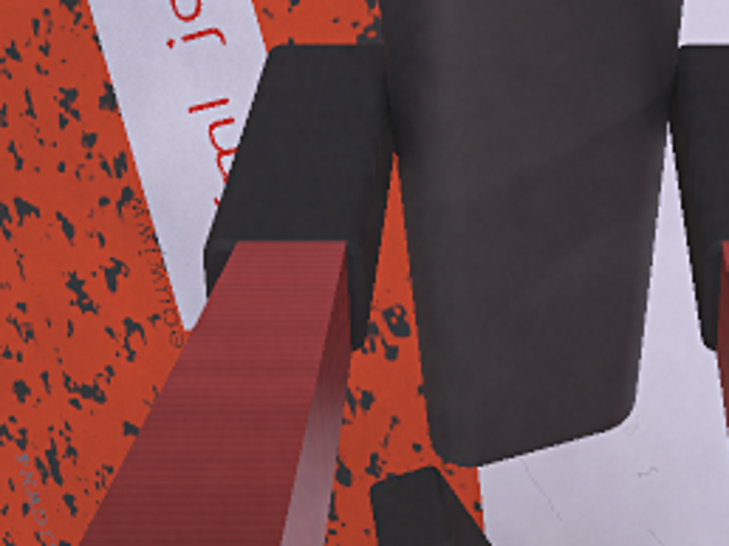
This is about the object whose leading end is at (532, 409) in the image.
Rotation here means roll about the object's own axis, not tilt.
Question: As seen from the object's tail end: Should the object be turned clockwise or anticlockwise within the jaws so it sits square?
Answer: Clockwise
